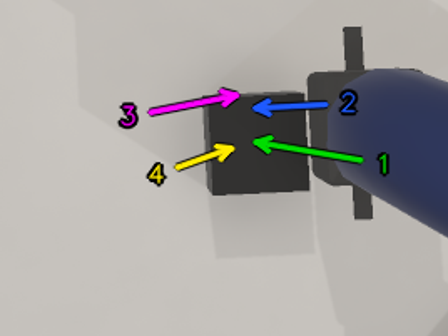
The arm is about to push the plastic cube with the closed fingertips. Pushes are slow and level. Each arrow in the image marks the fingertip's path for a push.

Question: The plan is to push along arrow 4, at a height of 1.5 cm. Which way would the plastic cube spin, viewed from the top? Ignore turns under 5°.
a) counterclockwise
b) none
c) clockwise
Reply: b
